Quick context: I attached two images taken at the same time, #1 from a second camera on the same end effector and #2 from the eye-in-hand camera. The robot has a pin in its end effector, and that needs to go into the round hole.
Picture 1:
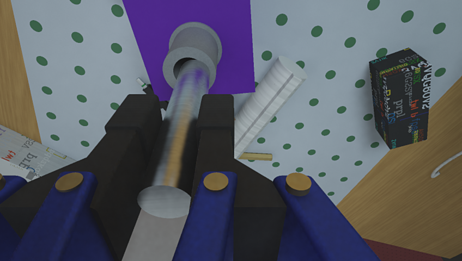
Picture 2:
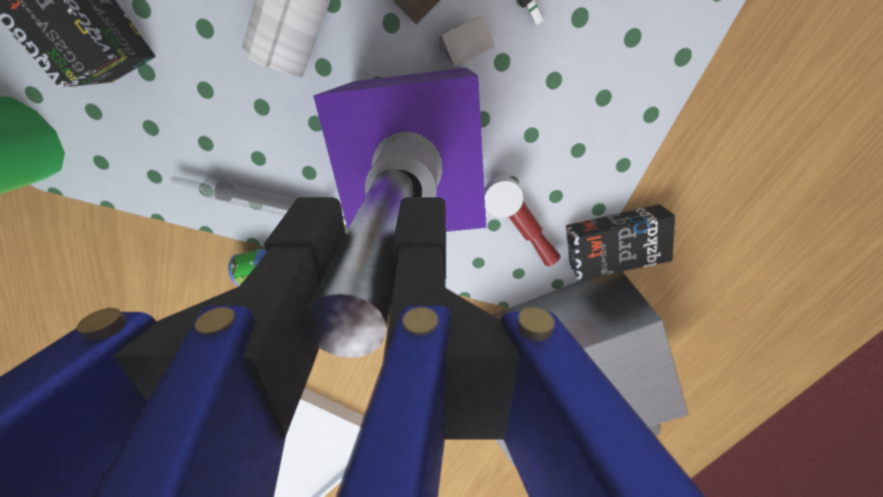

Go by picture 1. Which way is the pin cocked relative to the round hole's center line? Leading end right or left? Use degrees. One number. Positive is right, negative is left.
0
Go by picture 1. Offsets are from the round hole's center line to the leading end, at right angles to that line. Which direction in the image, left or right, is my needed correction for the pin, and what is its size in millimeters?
Left, 2.6 mm
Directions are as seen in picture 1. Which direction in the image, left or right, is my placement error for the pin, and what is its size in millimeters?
Right, 2.6 mm
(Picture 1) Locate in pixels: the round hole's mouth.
(189, 72)
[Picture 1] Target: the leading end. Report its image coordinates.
(195, 74)
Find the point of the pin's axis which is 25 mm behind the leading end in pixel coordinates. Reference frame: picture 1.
(188, 105)
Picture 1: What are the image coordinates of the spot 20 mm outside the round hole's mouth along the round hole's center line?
(183, 96)
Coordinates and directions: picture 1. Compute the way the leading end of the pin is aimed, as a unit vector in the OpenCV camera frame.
[0.00, -0.64, 0.77]
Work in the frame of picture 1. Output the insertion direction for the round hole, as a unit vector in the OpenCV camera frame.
[0.00, -0.64, 0.77]
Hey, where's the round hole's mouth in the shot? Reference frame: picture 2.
(400, 191)
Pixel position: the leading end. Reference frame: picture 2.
(392, 189)
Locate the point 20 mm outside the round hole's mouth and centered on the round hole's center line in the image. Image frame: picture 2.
(393, 215)
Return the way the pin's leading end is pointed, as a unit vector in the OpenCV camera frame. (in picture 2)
[0.00, -0.48, 0.88]
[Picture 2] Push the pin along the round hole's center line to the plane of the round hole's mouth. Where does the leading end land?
(393, 189)
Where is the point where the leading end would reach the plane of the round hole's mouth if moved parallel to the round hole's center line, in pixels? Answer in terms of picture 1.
(195, 73)
